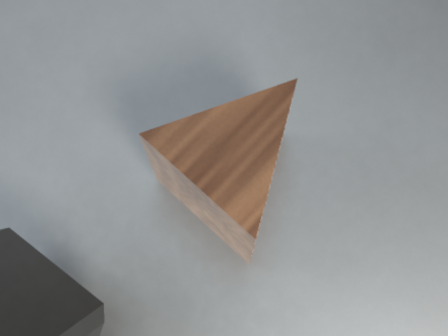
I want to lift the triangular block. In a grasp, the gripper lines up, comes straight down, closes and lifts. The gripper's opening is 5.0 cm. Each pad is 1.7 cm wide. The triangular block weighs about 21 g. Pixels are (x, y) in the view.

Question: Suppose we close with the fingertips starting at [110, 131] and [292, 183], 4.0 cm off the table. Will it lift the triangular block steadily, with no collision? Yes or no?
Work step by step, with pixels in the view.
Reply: Way in: clear.
The fingers overlap it by 0.4 cm from their tips.
Width at the pads: 3.5 cm
Once gripped, the pads press on it head-on.
Weight: about 21 g
Center of mass: [230, 171], 0.5 cm horizontally from the middle of where it's gripped
The pads can hold that.
Answer: Yes
